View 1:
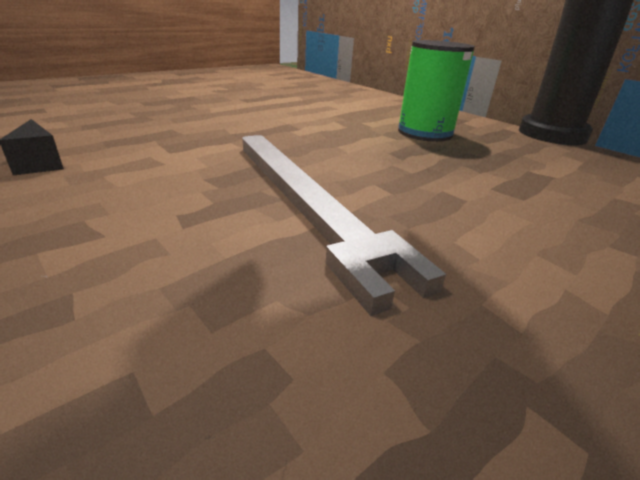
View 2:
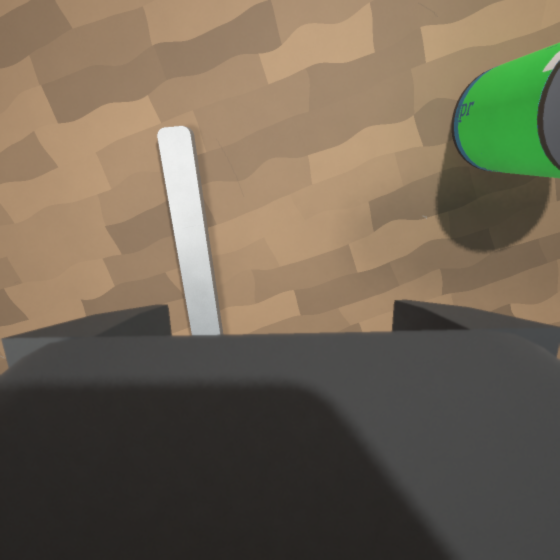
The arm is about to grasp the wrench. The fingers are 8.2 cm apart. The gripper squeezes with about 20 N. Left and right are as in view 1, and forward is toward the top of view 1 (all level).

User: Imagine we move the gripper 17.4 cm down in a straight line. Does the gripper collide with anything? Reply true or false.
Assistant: false
